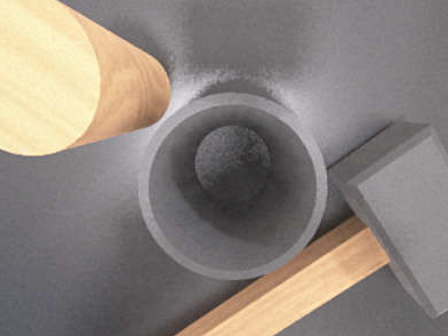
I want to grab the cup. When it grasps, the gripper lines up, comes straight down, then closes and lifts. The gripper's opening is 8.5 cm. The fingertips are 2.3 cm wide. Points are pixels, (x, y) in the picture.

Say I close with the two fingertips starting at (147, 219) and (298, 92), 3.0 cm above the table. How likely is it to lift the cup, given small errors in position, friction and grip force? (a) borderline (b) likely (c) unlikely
b
